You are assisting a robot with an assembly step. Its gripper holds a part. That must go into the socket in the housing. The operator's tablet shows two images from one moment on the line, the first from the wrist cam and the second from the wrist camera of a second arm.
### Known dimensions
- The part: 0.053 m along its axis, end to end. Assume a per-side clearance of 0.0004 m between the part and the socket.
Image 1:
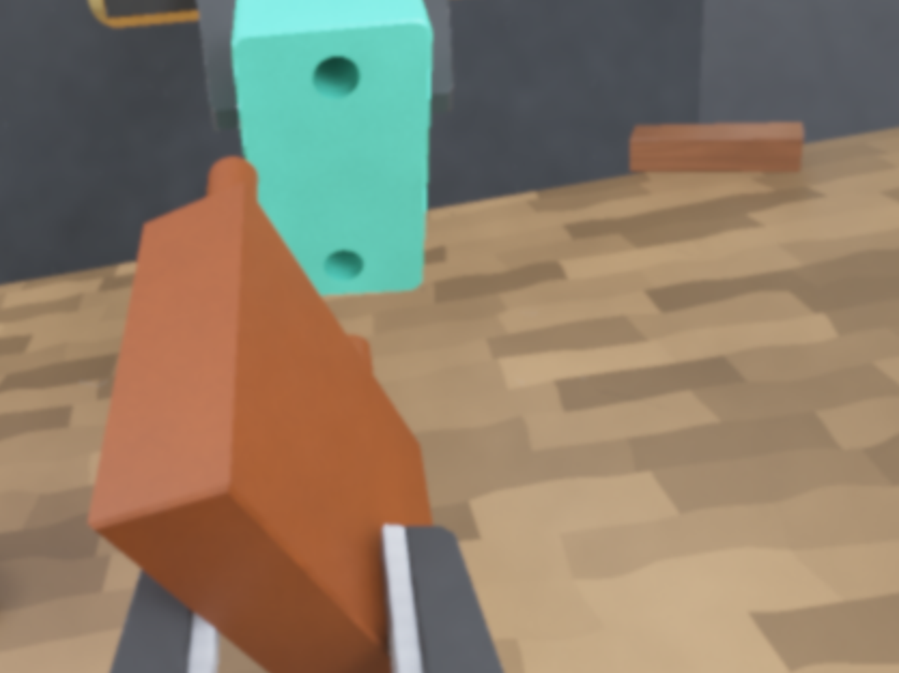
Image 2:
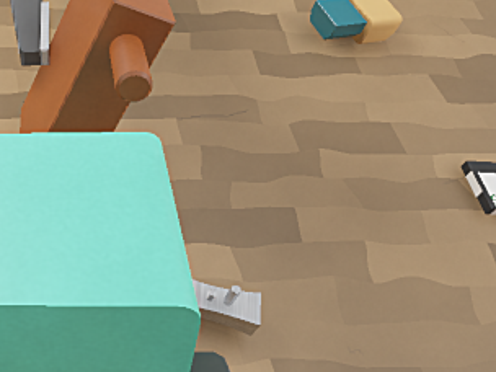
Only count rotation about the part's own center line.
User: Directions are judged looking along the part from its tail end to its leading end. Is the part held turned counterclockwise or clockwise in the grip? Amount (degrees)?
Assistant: Counterclockwise, 25°
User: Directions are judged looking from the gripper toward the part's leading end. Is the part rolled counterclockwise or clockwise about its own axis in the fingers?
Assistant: Counterclockwise
